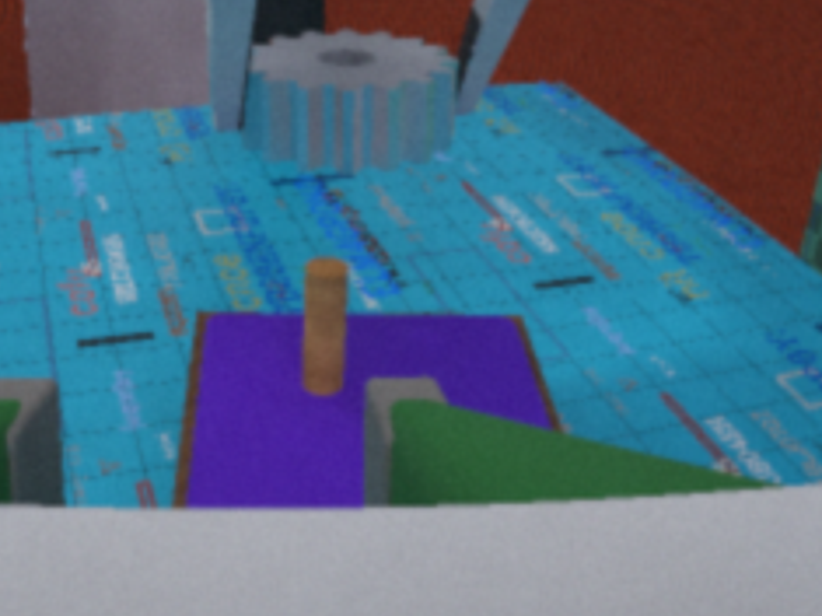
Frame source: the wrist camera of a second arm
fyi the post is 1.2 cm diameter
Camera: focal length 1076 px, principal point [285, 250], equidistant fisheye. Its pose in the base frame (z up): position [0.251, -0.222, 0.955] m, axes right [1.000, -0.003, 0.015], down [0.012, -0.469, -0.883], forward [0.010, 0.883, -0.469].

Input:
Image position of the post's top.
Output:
[327, 267]

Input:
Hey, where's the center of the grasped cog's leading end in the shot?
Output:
[346, 134]

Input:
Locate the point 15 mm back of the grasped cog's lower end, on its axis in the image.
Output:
[347, 79]

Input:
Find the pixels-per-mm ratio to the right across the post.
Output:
3.6

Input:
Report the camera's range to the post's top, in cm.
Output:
29.7 cm

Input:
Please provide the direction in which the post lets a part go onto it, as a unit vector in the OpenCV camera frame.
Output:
[-0.02, 0.88, 0.47]

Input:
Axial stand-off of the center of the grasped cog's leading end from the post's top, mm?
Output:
39.4 mm

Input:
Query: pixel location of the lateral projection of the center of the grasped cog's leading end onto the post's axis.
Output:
[332, 134]

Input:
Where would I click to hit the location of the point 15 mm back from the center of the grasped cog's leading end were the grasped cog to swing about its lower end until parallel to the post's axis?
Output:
[349, 79]

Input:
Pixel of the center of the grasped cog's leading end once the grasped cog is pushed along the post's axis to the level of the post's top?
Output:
[341, 267]

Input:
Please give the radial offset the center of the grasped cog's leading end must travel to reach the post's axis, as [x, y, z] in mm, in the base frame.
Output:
[-3.8, 0.0, 0.0]

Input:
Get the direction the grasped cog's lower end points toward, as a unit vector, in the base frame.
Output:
[0.03, -0.03, -1.00]

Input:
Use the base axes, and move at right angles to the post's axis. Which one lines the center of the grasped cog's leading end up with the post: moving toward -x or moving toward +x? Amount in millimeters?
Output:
3.8 mm -x
